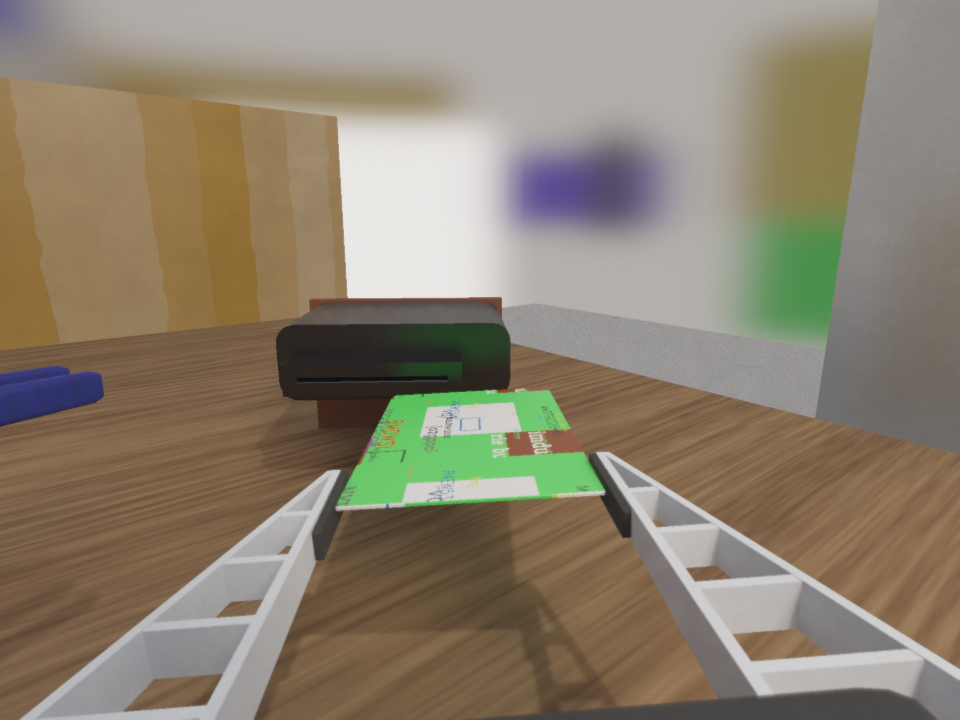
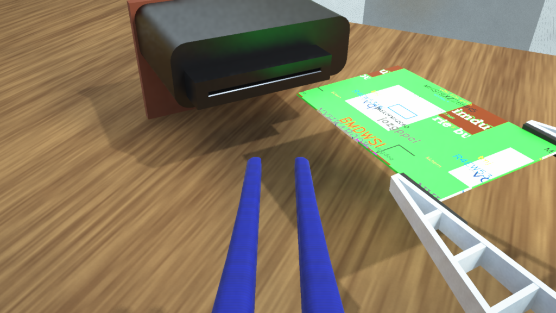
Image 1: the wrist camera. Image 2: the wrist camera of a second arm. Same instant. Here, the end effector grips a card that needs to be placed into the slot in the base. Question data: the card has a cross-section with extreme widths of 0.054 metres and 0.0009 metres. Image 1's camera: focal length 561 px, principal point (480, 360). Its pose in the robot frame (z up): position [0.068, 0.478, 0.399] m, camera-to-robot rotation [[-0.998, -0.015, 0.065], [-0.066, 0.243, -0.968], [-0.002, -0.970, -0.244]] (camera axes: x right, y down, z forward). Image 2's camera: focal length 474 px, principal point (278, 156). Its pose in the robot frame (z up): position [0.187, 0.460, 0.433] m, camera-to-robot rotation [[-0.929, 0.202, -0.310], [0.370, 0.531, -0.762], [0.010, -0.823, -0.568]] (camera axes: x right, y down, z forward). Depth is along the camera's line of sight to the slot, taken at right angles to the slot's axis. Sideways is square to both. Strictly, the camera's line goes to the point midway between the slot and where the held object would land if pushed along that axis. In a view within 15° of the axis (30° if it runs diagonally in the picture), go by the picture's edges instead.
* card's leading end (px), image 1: (470, 392)
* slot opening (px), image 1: (372, 379)
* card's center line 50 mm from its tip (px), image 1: (470, 440)
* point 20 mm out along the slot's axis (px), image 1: (363, 396)
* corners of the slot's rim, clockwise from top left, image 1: (298, 378), (445, 376), (445, 380), (298, 382)
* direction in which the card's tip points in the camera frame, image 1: [-0.02, -0.20, 0.98]
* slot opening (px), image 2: (267, 81)
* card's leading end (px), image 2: (349, 79)
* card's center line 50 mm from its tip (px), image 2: (424, 126)
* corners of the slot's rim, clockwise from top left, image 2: (210, 92), (319, 68), (319, 71), (210, 95)
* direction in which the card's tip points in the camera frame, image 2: [-0.45, -0.47, 0.76]
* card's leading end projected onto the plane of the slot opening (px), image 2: (335, 70)
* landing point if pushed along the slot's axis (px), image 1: (469, 383)
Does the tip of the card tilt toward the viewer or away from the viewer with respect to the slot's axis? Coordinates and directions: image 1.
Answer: away
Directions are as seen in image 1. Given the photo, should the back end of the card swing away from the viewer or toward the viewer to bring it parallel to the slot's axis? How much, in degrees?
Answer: away, 2°
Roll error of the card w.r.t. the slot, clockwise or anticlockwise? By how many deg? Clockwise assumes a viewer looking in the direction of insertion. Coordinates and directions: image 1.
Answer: anticlockwise, 3°
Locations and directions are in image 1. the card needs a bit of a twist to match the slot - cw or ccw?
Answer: cw
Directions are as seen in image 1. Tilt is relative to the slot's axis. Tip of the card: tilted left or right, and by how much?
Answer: Right by 2°
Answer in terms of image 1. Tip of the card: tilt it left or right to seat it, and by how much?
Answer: Left by 2°
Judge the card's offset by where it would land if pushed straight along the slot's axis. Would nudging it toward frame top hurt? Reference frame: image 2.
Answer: Yes
